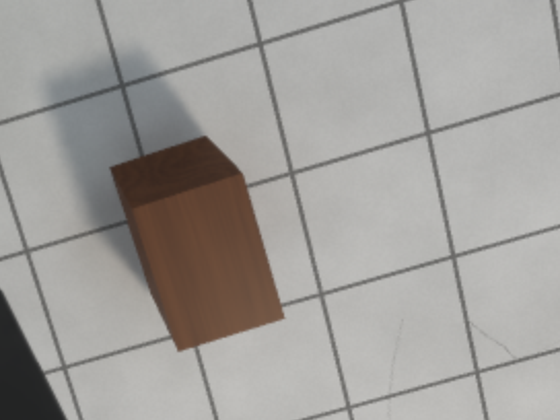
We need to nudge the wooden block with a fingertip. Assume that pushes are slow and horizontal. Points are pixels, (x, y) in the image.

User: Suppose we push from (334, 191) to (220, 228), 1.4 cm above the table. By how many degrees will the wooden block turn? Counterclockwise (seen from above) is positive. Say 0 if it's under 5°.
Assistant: 0
